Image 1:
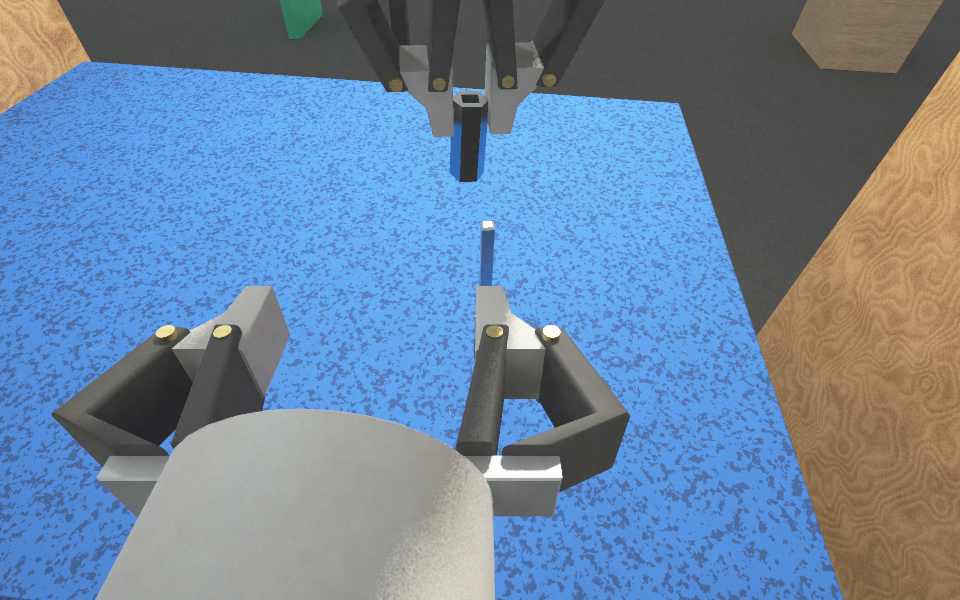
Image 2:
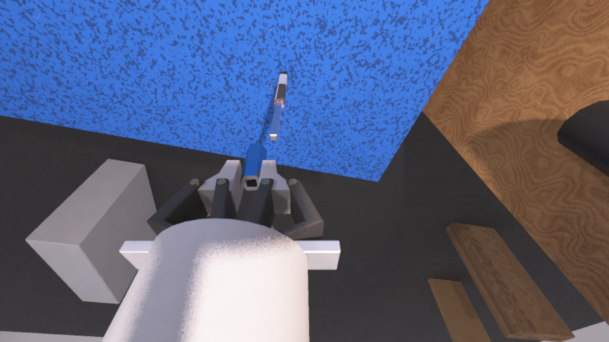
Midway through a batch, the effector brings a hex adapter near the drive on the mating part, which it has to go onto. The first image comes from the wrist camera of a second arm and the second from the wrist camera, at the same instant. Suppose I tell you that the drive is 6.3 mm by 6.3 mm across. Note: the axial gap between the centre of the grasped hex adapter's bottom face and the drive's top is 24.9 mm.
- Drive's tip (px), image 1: (487, 224)
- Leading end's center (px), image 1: (466, 173)
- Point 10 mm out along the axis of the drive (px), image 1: (488, 207)
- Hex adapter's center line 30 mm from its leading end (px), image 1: (469, 109)
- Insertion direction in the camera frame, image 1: [-0.02, 0.67, 0.74]
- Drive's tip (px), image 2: (273, 138)
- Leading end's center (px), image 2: (257, 150)
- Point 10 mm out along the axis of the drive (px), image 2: (272, 145)
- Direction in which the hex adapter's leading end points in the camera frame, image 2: [-0.04, -0.66, 0.75]
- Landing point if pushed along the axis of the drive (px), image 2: (261, 132)
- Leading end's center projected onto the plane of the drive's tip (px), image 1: (466, 218)
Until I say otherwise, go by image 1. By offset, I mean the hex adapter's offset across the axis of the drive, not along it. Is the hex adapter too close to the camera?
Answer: No.
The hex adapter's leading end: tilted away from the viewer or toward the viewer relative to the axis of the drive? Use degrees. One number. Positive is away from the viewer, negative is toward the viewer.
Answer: 1
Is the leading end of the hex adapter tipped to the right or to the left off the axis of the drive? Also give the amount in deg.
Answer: Left, 2°
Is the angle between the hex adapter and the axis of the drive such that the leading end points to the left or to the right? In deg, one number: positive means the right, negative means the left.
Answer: -2
